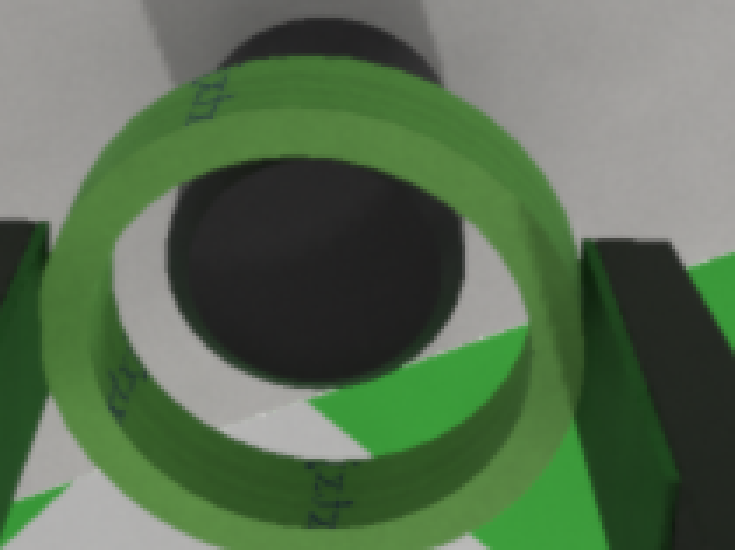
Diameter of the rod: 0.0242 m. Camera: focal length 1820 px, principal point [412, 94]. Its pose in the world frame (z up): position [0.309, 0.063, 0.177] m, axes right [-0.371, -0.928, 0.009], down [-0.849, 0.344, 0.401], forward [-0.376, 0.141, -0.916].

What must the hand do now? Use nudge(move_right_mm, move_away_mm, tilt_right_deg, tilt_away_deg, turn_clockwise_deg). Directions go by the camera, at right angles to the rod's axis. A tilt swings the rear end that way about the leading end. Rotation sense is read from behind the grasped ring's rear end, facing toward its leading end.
nudge(-0.6, 0.0, 4, -3, 0)
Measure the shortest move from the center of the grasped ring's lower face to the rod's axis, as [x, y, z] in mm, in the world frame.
[0.2, 0.6, 0.0]
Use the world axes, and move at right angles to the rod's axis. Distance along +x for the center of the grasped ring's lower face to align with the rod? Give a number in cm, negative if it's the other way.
0.02
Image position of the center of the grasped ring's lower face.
[321, 289]
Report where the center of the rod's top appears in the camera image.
[315, 274]
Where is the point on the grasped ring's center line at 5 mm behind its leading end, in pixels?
[314, 325]
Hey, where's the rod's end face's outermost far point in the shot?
[306, 382]
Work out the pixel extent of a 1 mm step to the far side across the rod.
11.0
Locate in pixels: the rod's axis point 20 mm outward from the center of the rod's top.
[303, 416]
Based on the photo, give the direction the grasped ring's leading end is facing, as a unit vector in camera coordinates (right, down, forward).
[0.06, -0.44, 0.90]
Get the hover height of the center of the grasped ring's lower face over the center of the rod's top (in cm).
0.24
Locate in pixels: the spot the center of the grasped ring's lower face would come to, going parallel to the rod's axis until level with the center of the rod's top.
[323, 274]
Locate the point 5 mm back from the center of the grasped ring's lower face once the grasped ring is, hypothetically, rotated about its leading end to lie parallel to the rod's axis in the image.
[319, 322]
